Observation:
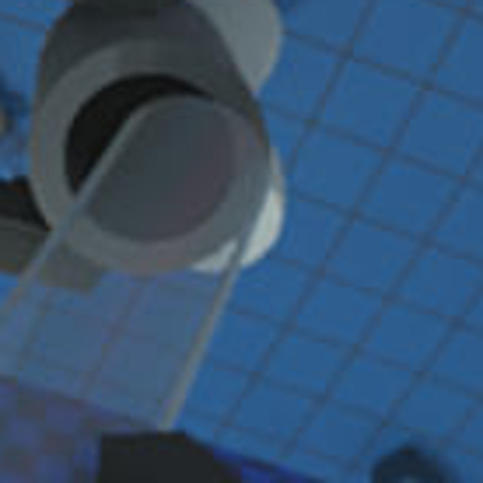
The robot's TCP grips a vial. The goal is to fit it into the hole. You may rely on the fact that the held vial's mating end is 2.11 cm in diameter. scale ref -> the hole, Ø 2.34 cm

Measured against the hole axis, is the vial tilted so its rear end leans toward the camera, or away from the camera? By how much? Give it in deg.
away, 5 deg
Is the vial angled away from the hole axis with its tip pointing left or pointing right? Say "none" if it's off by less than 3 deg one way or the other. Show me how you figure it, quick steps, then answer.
Tip at (192, 168)
50 mm back along its center line: (75, 384)
If it were straight, that would be at (234, 325)
The difference has a component of 169.1 px left
At about 10.19 px/mm, that's 169.1 / 10.19 = 16.6 mm
Its rear end leans asin(16.6 / 50) = 19° that way, so its tip points right
Answer: right
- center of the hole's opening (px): (149, 159)
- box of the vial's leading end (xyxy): [123, 100, 264, 233]
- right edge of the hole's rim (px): (234, 139)
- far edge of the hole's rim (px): (168, 240)
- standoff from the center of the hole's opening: 4.3 mm
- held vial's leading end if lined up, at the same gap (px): (151, 169)
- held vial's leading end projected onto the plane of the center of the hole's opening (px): (190, 159)
